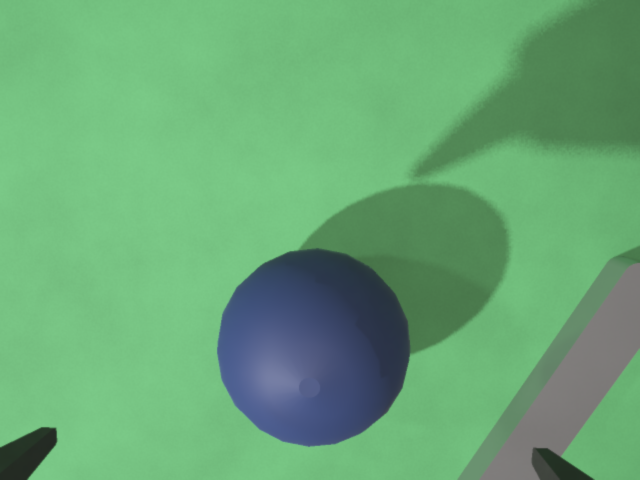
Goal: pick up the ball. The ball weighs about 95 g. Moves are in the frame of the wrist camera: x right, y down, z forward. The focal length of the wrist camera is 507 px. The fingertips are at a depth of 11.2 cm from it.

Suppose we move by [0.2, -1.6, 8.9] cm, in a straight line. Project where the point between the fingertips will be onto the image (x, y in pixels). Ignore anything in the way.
[310, 313]

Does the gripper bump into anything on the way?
Yes.

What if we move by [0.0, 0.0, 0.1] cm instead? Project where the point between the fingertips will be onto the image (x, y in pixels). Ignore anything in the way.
[294, 442]

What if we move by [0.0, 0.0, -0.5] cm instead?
[290, 453]
